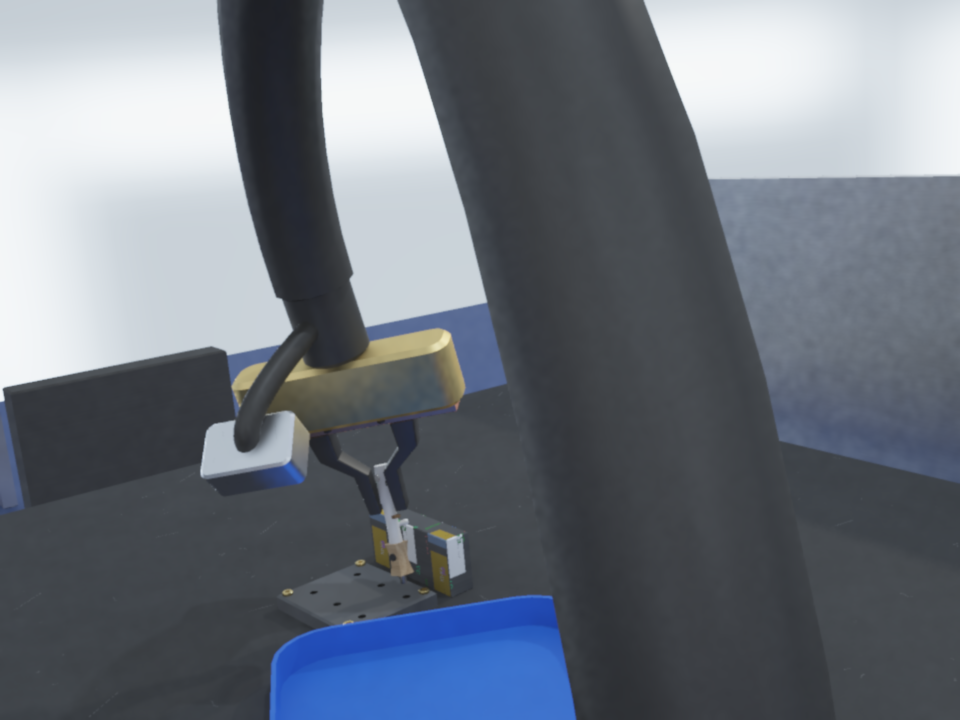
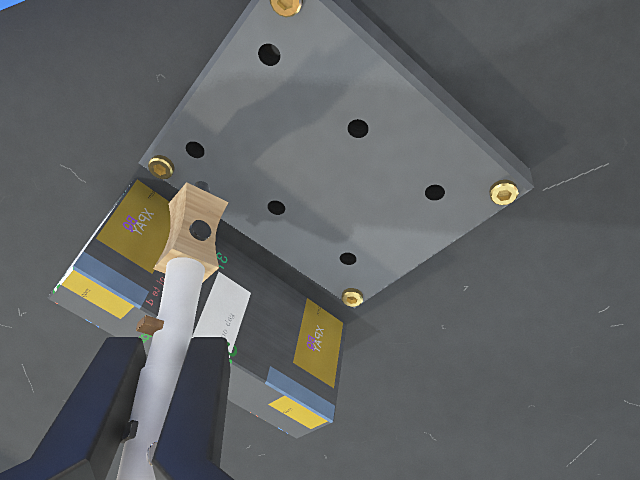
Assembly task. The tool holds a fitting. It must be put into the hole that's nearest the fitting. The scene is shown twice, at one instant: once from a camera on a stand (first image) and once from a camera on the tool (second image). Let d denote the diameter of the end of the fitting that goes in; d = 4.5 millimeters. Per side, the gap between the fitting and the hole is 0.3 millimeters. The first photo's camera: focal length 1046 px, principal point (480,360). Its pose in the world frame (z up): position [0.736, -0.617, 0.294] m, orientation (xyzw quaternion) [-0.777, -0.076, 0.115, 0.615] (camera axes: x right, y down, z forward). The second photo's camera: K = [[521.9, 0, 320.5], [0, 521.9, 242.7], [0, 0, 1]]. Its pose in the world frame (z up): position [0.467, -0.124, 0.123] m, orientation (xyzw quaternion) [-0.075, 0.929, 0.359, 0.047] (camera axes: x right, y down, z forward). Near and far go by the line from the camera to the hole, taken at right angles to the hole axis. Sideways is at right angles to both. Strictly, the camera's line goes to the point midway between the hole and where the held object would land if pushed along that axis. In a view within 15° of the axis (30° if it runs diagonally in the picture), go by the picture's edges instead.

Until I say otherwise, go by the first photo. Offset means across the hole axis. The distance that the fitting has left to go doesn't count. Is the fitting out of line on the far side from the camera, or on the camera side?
On the far side from the camera, 8 mm.

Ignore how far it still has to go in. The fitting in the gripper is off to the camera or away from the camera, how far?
Away from the camera, 8 mm.

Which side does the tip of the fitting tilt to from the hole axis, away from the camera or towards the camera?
towards

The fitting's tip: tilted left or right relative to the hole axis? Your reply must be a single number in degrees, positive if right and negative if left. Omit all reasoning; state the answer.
5

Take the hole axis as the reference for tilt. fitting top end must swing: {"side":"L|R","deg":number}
{"side":"R","deg":5}

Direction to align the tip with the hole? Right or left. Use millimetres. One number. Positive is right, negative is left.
1

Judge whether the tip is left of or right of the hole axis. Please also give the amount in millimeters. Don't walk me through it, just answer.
1 mm left

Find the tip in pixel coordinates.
(404,583)

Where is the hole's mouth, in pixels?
(406,596)

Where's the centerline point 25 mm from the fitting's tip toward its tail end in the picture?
(396,544)

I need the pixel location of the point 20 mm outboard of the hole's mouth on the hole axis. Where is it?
(403,567)

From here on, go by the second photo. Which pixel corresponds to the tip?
(201,186)

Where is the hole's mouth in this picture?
(195,149)

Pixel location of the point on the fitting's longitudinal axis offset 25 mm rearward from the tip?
(186,263)

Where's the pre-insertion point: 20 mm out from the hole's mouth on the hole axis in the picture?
(168,194)

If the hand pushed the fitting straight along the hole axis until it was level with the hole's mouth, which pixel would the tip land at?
(208,173)

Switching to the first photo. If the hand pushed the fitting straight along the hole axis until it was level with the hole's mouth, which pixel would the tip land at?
(405,591)

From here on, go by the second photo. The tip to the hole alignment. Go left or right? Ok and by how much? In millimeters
6 mm left

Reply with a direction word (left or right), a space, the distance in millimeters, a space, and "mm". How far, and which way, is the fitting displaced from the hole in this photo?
right 6 mm
